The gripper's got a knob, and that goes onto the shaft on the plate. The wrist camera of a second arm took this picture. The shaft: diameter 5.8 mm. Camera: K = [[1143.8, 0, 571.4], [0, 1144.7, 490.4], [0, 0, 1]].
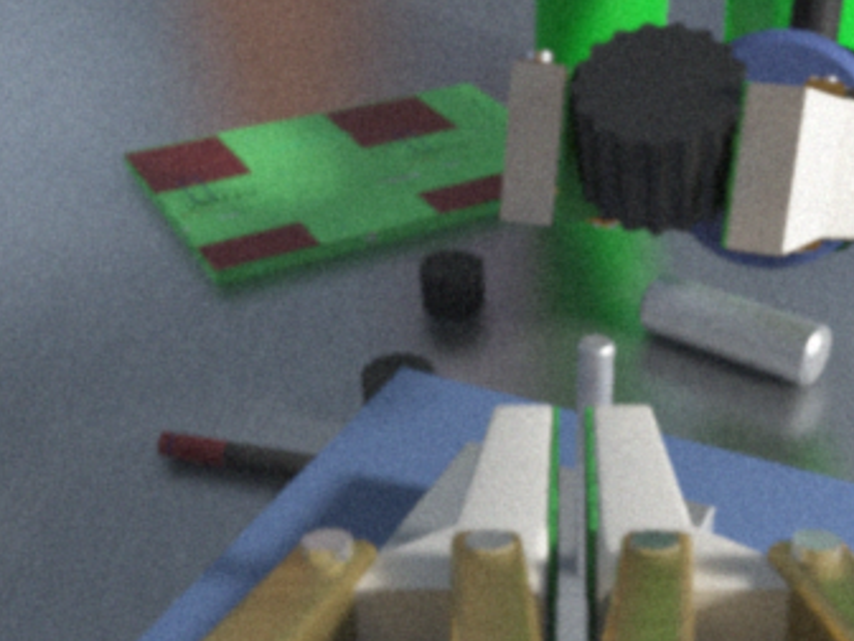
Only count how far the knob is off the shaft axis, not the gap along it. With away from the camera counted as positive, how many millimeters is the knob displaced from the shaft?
-2.1 mm
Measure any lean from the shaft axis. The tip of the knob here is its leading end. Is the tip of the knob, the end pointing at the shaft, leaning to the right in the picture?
Yes
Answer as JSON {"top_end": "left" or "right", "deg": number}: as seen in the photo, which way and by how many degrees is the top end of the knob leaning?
{"top_end": "left", "deg": 3}
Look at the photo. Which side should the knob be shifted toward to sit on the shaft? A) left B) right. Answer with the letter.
A
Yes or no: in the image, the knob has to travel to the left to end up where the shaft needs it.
Yes
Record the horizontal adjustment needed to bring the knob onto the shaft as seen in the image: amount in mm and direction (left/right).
8.4 mm left
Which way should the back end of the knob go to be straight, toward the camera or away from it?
Away from the camera, by 22°.
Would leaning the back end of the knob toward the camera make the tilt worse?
Yes
